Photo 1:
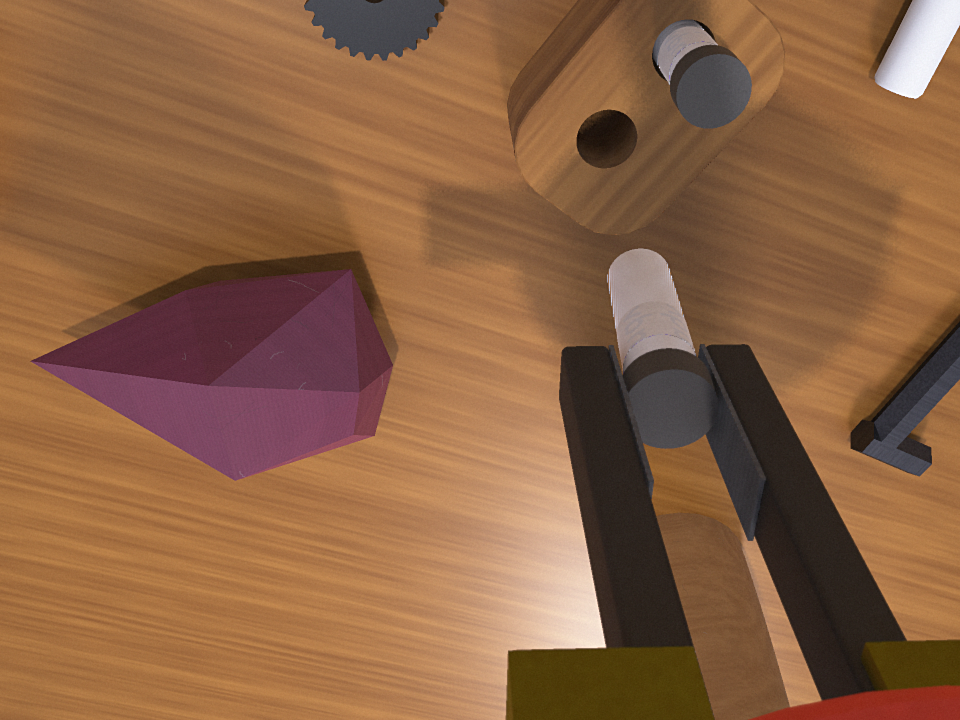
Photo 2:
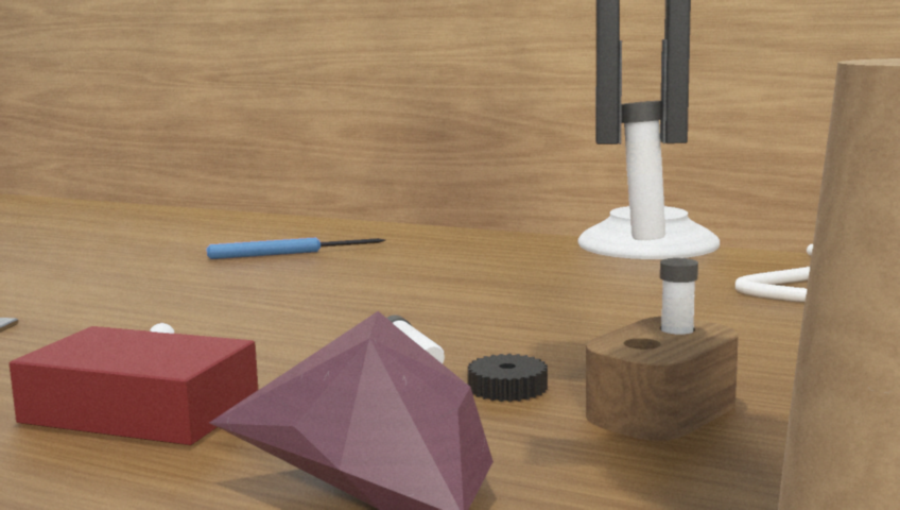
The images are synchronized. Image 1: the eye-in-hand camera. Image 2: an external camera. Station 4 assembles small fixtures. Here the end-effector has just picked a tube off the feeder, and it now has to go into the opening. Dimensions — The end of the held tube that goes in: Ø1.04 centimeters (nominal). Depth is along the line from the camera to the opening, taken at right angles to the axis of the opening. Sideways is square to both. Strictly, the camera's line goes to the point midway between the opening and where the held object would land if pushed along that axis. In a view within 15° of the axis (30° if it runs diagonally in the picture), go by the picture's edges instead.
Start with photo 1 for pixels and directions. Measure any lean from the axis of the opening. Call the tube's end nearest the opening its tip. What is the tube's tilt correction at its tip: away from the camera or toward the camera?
The tip needs 4° toward the camera.
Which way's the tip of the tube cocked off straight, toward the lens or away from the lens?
Away
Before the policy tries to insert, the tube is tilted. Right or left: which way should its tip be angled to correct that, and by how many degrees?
Left, 3 degrees
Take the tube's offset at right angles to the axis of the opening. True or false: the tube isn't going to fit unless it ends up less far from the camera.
True
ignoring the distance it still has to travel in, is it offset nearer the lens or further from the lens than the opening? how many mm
further from the lens, 9 mm
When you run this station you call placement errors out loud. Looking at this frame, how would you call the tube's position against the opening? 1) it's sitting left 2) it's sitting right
1
